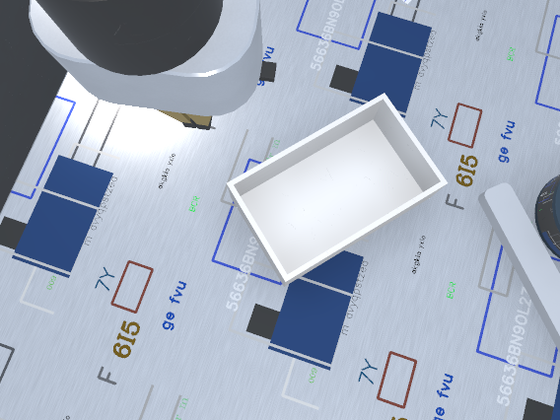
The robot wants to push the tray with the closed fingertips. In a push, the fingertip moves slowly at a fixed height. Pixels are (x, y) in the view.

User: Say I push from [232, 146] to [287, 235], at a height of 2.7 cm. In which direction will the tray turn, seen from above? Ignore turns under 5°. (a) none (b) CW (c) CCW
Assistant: c

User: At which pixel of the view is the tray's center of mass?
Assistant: [333, 192]

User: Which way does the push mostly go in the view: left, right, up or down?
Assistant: down
